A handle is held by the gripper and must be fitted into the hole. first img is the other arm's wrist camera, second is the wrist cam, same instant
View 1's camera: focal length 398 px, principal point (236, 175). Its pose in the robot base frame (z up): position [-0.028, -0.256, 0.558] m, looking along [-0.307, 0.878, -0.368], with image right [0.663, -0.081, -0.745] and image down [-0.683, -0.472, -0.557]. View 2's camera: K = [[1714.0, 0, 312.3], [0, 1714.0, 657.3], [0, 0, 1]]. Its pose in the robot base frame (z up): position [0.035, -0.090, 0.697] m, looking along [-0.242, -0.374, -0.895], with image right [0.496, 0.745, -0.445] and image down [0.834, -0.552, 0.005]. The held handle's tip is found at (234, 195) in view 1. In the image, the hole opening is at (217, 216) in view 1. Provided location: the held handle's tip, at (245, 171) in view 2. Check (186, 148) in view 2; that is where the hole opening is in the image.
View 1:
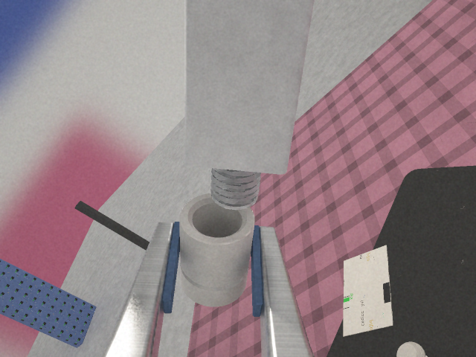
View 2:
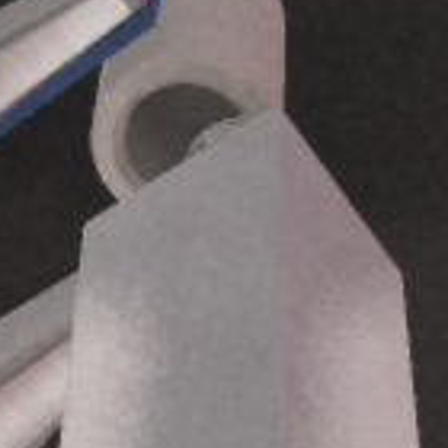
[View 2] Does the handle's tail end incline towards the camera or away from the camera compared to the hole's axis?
towards

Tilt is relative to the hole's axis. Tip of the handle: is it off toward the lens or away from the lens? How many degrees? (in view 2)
Away from the lens, 2°

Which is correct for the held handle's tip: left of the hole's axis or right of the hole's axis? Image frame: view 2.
right

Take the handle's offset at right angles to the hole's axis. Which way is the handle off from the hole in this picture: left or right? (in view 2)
right

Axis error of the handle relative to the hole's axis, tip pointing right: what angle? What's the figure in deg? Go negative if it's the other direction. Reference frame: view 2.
-1

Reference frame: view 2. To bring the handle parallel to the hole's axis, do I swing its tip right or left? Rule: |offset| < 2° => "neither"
neither
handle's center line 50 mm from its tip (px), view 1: (246, 42)
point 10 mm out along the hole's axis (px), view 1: (218, 192)
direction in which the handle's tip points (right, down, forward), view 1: [-0.07, 0.82, 0.57]
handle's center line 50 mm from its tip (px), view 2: (244, 415)
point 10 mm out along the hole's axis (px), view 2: (182, 191)
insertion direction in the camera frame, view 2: [0.00, -0.74, 0.68]
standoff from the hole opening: 0.0043 m
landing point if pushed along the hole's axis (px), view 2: (246, 153)
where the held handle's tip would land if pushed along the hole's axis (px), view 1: (233, 205)

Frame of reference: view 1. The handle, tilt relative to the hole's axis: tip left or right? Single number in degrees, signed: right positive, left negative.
0
